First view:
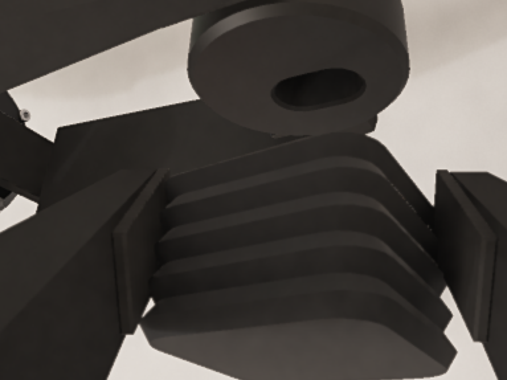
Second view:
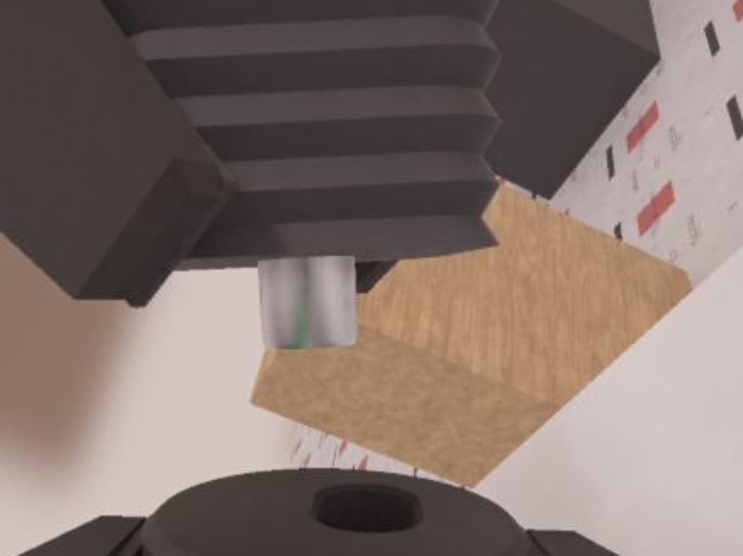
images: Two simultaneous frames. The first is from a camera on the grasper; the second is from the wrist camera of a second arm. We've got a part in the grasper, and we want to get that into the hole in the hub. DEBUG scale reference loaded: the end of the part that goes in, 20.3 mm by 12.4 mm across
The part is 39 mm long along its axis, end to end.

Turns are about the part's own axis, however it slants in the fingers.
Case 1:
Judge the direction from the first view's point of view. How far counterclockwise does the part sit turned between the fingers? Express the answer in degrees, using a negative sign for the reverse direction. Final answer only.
29

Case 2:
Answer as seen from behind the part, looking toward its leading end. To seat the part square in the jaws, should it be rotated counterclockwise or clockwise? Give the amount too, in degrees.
Clockwise, 29°

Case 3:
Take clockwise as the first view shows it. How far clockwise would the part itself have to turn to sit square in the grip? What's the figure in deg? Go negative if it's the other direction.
29
